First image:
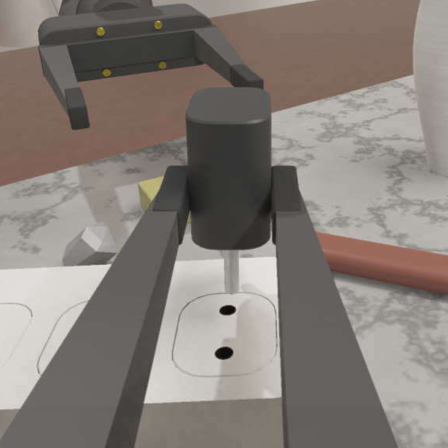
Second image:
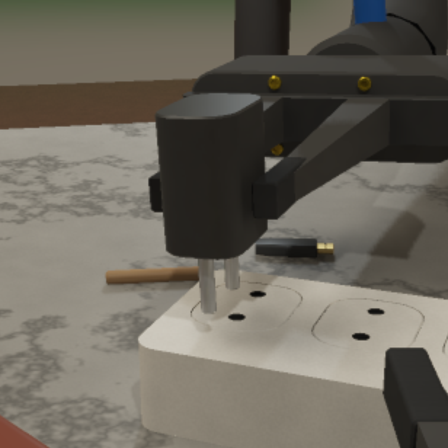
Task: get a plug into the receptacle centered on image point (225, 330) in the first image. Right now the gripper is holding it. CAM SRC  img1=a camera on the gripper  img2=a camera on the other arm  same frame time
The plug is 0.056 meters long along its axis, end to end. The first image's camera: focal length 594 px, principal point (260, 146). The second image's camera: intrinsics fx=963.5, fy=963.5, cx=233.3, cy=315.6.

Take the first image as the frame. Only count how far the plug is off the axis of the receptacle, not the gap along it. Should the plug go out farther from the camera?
No
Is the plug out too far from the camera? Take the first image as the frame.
Yes
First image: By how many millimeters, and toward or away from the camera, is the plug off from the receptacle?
16.7 mm away from the camera.
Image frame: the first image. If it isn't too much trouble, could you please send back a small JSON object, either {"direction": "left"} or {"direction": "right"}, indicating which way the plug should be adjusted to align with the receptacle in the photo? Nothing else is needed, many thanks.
{"direction": "left"}
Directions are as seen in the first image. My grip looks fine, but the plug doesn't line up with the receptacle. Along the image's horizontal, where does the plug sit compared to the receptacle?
To the right of it.
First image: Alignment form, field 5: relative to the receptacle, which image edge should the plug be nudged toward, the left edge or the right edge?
Left edge
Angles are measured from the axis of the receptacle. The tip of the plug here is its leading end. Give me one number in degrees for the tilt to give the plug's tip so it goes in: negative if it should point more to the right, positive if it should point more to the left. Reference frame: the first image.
-3°
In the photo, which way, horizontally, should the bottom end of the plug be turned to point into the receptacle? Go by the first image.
Right
